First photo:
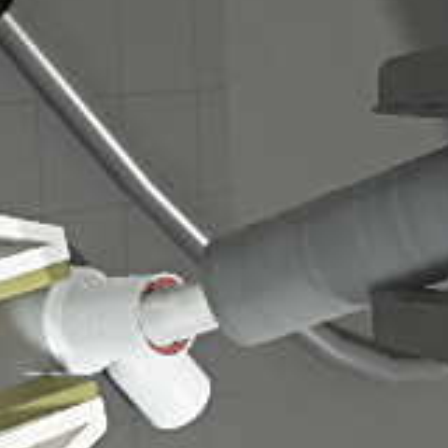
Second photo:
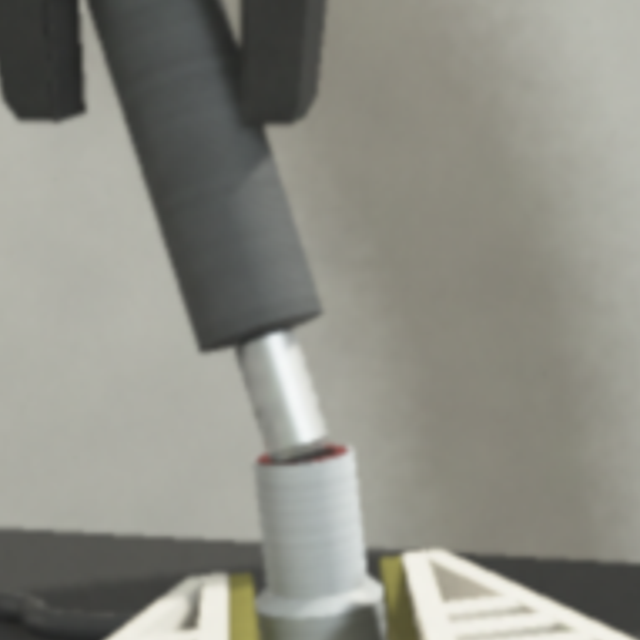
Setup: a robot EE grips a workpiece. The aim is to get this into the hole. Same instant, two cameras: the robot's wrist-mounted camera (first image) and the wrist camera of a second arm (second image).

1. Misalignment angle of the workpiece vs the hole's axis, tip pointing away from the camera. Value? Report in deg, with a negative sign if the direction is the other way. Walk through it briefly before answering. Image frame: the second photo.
If it were straight, the workpiece would be seen about 79° from end-on
It's seen about 92° from end-on
Its rear end leans 92 - 79 = 13° away from the camera, so its tip points toward the camera
Answer: -13

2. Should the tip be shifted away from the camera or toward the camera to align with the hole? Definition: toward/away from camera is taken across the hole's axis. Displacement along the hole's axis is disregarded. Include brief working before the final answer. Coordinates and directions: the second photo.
The second photo: tip at (300, 454), hole at (302, 455)
The first photo: tip at (149, 322), hole at (167, 316)
Let g be the gap along the axis, d the offset away from the second photo's camera, and s the offset to the right in the second photo
s ≈ -0.2 mm
In the second photo it looks 0.1 mm out along the axis: 0.98 g + 0.19 d = 0.1
In the first photo it looks -1.9 mm out along the axis: 0.7 g + 0.7 d + 0.16 s = -1.9
Solving: g = 0.8 mm, d = -3.4 mm
Answer: Away

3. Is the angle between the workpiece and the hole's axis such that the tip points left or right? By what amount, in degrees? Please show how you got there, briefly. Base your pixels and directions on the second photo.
Tip at (300, 454)
30 mm back along its center line: (192, 119)
If it were straight, that would be at (260, 95)
The difference has a component of 71.7 px left
At about 11.97 px/mm, that's 71.7 / 11.97 = 6.0 mm
Its rear end leans asin(6.0 / 30) = 12° that way, so its tip points right
Answer: 12 degrees right
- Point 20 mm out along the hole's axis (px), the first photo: (314, 308)
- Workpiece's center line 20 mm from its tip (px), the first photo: (310, 263)
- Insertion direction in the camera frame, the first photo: [-0.66, 0.11, 0.74]
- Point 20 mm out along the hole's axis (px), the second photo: (277, 225)
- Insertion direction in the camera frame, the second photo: [0.10, 0.96, 0.27]
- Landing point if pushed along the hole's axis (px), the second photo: (301, 462)
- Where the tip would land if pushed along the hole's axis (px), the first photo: (144, 322)

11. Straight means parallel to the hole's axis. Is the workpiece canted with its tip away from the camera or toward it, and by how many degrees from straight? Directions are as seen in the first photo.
Tip toward the camera, 10°

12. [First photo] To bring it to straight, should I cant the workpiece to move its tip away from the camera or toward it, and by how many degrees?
Tip away from the camera, 10°
